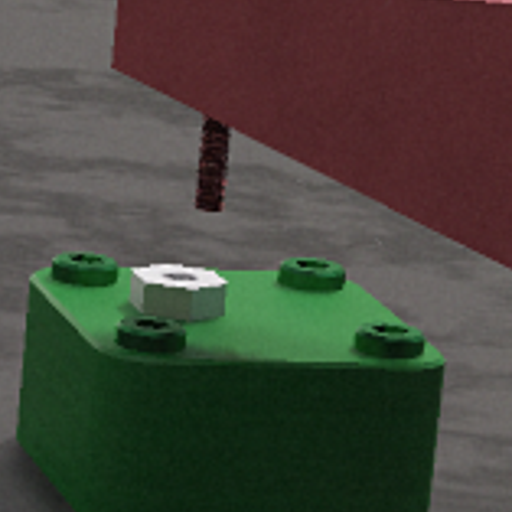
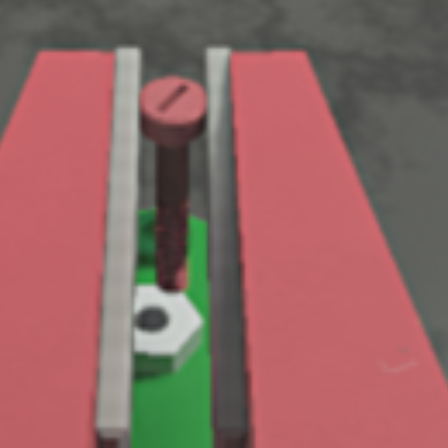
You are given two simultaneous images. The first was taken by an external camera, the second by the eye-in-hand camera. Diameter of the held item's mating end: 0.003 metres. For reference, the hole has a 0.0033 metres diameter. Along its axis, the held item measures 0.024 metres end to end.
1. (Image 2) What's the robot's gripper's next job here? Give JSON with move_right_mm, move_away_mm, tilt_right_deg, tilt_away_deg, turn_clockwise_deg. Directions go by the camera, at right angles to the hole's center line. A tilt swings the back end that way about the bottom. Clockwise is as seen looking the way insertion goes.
{"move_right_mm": -1.9, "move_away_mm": 1.3, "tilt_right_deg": 0, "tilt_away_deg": 0, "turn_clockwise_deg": 0}
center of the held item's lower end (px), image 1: [208, 208]
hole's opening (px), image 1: [179, 276]
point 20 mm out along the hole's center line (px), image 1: [197, 80]
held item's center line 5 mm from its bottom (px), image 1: [213, 159]
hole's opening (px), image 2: [150, 318]
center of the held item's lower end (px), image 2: [171, 283]
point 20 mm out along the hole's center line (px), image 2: [149, 179]
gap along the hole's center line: 7.0 mm
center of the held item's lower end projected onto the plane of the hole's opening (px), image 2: [171, 329]
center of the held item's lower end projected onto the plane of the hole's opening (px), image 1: [202, 276]
